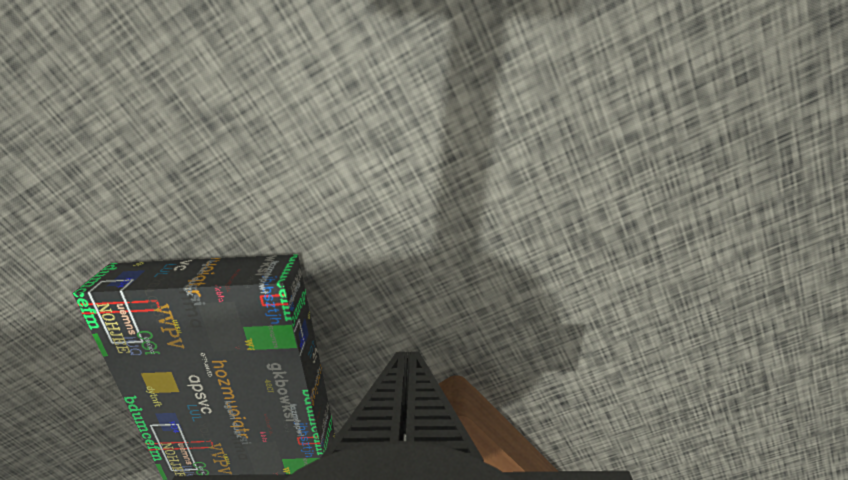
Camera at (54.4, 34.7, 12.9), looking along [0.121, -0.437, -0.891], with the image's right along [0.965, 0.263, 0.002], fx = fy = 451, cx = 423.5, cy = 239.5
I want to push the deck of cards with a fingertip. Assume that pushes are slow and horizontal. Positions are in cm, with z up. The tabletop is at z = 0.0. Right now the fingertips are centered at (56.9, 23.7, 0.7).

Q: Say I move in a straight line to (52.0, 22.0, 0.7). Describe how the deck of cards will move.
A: It slides along with almost no turn.

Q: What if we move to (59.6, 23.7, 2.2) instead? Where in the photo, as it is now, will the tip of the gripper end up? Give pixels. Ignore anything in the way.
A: (486, 415)
